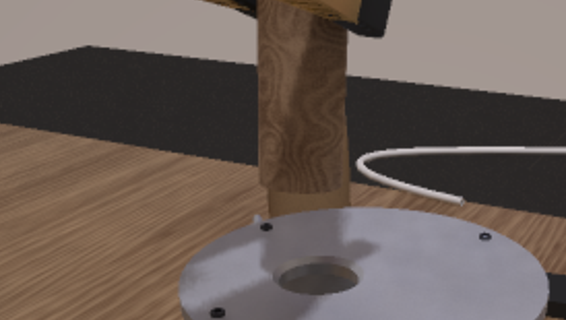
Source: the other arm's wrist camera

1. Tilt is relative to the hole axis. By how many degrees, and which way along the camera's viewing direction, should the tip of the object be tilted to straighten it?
5° away from the camera
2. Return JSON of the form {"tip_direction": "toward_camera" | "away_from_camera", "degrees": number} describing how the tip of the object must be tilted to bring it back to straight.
{"tip_direction": "away_from_camera", "degrees": 5}
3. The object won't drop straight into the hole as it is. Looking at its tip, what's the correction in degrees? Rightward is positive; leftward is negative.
+4°
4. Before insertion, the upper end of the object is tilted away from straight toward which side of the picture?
Right
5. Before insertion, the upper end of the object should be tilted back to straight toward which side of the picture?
Left
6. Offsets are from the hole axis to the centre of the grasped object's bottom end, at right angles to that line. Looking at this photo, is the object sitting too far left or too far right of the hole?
It's sitting too far left.
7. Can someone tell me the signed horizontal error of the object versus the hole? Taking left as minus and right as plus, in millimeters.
-5 mm
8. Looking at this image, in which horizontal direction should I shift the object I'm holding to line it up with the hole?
To the right.
